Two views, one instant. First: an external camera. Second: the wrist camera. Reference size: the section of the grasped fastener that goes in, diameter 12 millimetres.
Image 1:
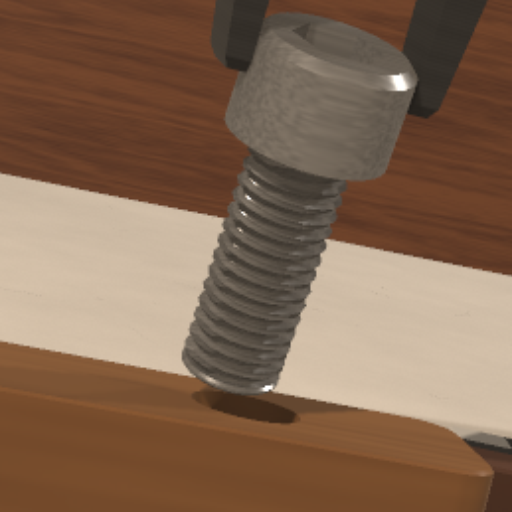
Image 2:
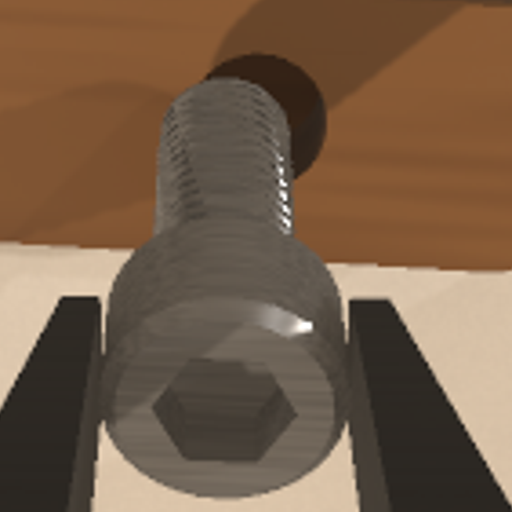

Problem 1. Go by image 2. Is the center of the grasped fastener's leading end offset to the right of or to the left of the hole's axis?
left

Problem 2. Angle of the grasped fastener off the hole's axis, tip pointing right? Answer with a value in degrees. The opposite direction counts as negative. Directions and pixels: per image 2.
-1.5

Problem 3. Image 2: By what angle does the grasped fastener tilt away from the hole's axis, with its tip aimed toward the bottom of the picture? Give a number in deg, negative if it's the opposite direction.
-16.6

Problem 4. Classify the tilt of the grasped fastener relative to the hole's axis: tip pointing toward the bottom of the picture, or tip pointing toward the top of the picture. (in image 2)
up
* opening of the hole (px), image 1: (245,406)
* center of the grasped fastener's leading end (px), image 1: (228,370)
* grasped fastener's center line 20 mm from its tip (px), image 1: (280,216)
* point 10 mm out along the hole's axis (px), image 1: (265,323)
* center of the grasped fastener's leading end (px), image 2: (224,132)
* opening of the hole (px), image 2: (257,122)
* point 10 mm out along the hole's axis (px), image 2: (256,148)
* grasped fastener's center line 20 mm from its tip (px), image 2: (224,253)
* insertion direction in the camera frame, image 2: [0.09, -0.26, 0.96]
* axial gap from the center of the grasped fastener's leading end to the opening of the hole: 3.9 mm
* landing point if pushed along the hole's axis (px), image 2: (225,122)
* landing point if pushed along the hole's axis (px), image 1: (221,402)
